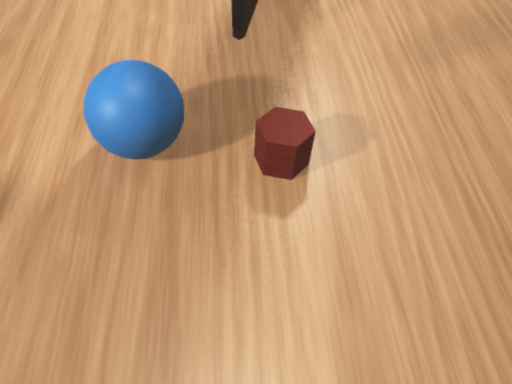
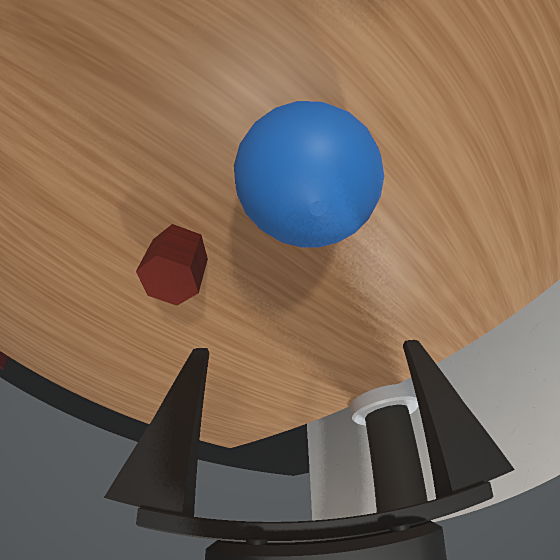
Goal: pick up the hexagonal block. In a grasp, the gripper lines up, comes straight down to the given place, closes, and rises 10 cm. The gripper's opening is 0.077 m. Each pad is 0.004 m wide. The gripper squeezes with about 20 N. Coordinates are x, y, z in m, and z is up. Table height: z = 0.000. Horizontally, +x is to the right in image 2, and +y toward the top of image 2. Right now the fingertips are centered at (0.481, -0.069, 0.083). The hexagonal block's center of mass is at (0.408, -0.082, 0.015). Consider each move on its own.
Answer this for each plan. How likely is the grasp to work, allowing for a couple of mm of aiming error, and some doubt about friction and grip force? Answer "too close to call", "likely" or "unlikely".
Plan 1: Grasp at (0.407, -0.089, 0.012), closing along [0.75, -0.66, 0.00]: likely
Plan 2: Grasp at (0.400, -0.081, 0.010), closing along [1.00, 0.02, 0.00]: likely
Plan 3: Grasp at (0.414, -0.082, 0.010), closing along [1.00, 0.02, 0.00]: likely
